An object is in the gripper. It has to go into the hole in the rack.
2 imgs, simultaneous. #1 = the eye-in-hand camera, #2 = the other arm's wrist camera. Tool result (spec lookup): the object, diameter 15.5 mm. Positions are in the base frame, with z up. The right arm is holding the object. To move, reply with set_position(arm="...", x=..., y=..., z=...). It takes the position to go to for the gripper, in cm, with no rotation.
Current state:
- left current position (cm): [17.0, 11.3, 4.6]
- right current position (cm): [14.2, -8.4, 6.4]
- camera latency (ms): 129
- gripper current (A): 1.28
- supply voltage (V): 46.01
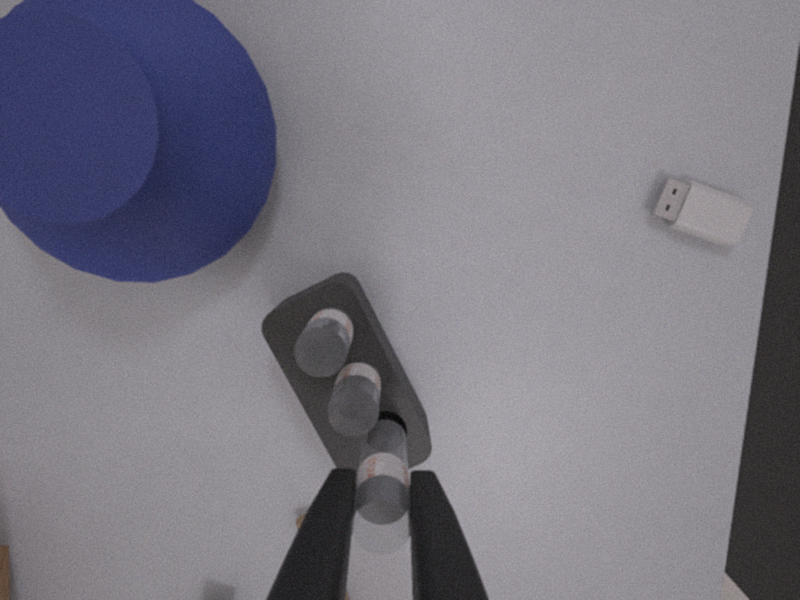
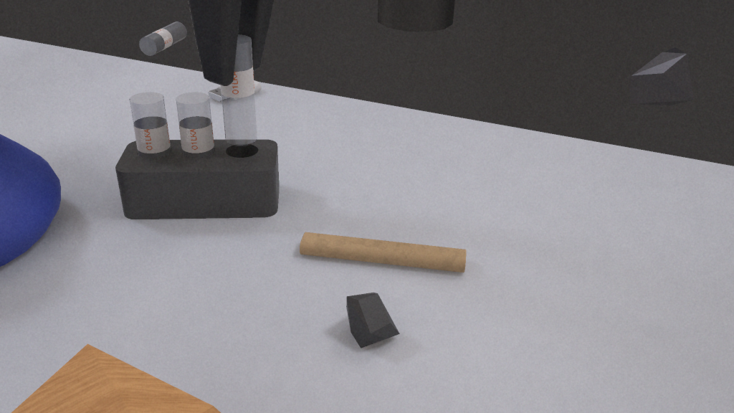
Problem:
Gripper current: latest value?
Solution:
1.28 A
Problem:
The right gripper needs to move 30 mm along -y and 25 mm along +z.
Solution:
set_position(arm="right", x=14.2, y=-11.4, z=8.9)
